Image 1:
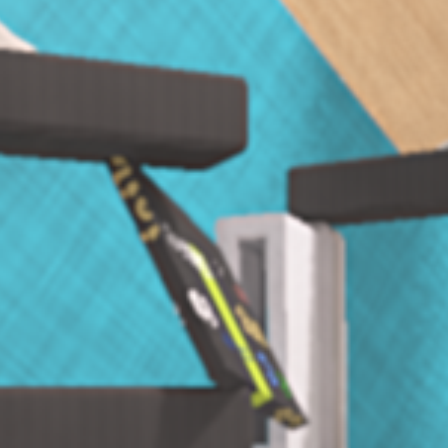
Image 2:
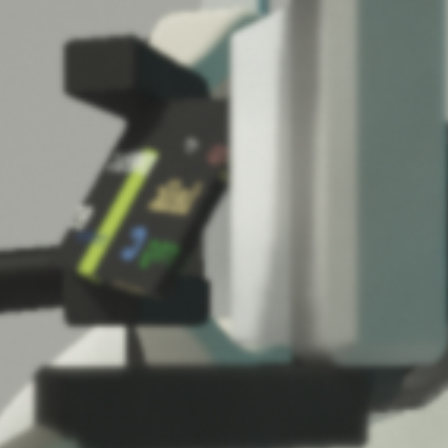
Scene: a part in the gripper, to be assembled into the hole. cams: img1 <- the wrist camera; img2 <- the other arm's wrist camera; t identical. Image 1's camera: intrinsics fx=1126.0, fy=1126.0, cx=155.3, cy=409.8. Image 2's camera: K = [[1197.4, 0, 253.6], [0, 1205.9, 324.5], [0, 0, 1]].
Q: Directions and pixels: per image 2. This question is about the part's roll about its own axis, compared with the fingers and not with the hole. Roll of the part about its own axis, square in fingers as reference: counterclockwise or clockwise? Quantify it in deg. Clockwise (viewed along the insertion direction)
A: counterclockwise, 28 deg
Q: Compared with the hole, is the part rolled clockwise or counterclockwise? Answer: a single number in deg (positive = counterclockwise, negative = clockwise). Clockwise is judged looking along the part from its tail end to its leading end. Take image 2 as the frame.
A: 28
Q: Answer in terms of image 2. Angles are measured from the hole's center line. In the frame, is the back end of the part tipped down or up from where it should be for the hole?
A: up
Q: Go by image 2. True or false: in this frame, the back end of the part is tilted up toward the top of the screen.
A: True
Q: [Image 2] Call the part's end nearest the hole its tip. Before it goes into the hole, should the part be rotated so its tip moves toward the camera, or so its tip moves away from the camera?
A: It should be rotated so its tip moves toward the camera.
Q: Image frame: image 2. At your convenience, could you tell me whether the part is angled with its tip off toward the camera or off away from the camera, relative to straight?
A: Away
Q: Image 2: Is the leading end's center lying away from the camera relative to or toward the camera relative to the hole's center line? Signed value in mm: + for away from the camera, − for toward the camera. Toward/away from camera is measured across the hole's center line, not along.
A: -3.1
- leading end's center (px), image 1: [255, 337]
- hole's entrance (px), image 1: [251, 341]
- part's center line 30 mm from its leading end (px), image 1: [170, 265]
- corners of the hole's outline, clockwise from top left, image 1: [236, 238], [264, 236], [266, 445], [238, 445]
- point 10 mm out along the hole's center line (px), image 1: [223, 335]
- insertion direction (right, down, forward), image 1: [0.40, 0.01, 0.92]
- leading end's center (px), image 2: [213, 198]
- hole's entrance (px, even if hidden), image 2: [271, 190]
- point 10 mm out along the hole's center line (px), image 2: [231, 200]
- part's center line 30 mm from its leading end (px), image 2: [106, 185]
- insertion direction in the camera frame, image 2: [0.43, 0.00, -0.90]
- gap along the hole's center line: 7.7 mm
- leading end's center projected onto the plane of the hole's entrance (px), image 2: [244, 191]
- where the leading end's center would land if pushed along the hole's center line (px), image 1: [276, 341]
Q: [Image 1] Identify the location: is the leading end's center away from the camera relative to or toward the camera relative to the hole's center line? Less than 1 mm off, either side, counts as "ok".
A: toward
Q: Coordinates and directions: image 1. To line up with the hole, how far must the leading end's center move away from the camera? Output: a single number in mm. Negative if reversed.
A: 3.1
